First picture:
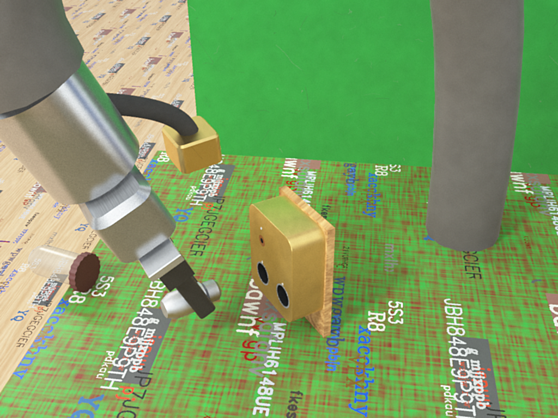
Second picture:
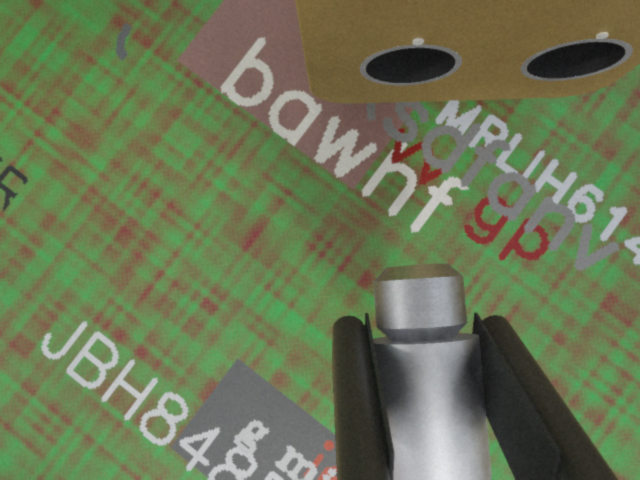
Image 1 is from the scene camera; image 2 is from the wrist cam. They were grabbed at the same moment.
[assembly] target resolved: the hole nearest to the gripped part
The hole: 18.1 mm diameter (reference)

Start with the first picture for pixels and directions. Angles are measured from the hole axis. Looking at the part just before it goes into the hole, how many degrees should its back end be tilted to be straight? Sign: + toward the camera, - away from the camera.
-2°
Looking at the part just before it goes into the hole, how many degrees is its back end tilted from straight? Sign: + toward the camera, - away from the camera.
+2°
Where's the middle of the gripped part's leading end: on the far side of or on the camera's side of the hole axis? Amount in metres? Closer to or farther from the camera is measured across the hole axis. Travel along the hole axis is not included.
camera's side, 0.0005 m
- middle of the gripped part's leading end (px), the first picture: (217, 288)
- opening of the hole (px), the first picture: (262, 273)
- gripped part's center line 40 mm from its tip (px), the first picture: (171, 306)
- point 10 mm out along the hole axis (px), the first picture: (252, 277)
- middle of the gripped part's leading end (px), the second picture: (416, 265)
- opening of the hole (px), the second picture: (410, 66)
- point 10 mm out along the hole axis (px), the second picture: (411, 114)
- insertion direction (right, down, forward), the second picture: [-0.02, -1.00, 0.09]
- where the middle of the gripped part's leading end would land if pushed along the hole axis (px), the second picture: (410, 65)
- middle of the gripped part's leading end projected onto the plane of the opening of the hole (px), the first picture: (262, 272)
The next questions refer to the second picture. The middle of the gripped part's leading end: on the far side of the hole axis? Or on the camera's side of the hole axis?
camera's side
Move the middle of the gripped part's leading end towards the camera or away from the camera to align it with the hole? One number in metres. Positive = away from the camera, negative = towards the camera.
0.0009
